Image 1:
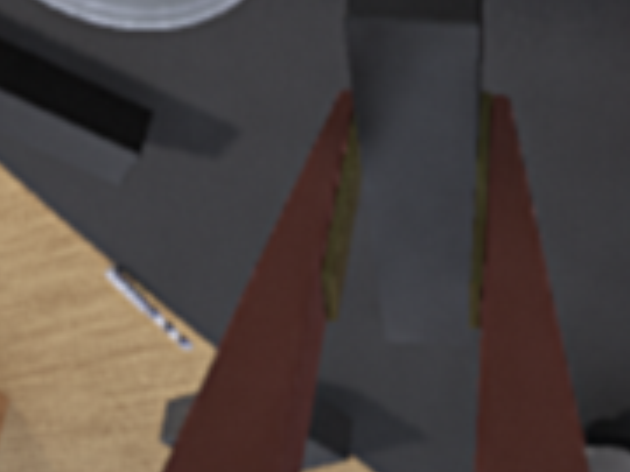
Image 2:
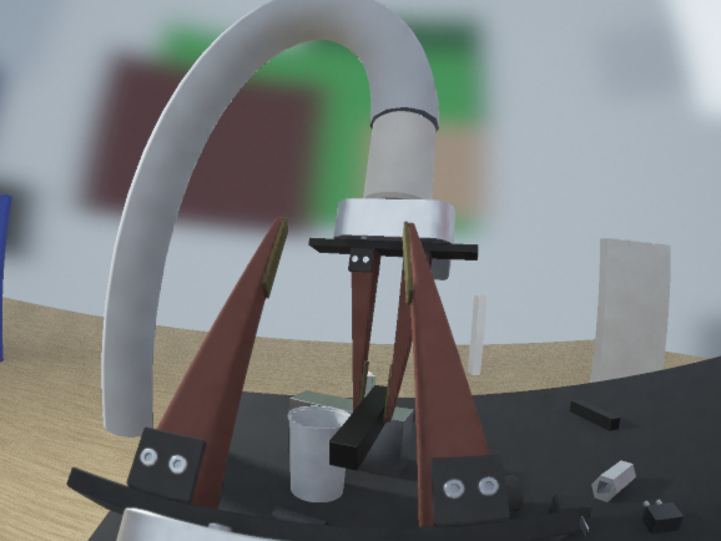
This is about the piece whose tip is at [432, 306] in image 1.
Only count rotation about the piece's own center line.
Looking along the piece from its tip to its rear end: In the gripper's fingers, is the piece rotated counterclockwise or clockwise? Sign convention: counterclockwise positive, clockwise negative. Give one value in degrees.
0
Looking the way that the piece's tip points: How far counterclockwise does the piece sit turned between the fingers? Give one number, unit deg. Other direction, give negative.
0
